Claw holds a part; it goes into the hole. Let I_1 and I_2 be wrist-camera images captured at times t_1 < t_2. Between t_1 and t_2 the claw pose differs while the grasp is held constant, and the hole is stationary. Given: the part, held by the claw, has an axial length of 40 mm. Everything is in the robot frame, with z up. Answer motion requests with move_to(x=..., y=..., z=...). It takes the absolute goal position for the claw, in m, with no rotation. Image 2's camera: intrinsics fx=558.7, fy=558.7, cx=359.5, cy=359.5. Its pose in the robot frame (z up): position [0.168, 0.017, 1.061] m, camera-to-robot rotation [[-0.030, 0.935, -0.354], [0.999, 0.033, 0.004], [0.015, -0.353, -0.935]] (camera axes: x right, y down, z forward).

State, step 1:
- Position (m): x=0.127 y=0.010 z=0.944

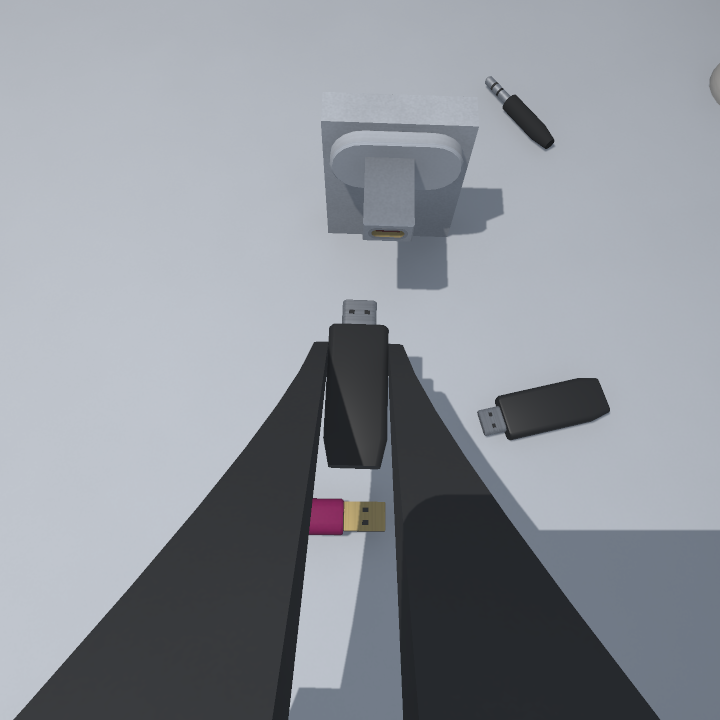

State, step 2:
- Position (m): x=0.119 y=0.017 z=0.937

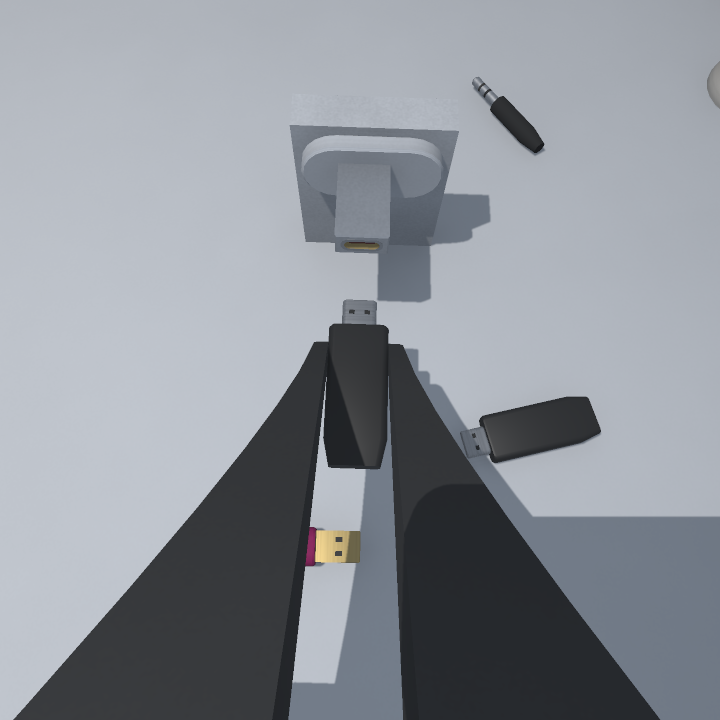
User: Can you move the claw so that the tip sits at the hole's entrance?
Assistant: move_to(x=0.103, y=0.017, z=0.937)
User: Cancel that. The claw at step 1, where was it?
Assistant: x=0.127 y=0.010 z=0.944
